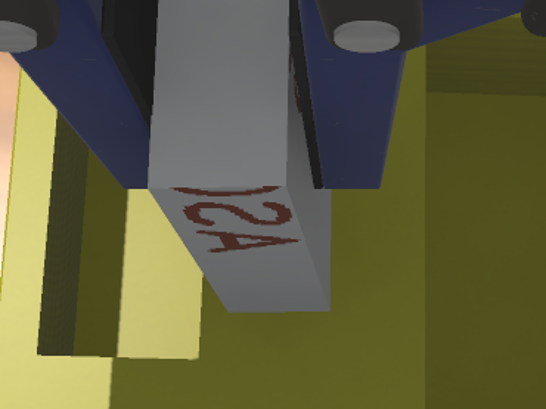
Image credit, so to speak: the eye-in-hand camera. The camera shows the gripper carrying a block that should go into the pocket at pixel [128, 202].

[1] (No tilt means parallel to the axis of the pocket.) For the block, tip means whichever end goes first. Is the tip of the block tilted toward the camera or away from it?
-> toward
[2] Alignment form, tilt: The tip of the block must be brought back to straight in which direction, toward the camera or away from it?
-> The tip must be brought back 2° away from the camera.
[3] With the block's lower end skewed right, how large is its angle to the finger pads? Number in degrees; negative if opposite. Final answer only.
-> 3
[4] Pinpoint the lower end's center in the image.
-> (282, 184)
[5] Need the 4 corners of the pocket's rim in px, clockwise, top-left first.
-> (61, 54), (213, 60), (198, 359), (36, 355)
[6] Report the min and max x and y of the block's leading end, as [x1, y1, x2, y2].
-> [228, 62, 332, 312]
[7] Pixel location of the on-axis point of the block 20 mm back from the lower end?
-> (259, 122)
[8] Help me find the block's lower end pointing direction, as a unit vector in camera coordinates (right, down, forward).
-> [0.05, 0.28, 0.96]
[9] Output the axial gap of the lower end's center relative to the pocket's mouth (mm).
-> 5.0
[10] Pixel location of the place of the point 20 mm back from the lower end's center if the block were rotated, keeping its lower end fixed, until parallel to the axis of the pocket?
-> (281, 123)
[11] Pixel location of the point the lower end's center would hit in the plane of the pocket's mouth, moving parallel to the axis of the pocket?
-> (282, 197)
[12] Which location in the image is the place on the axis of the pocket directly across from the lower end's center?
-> (123, 189)
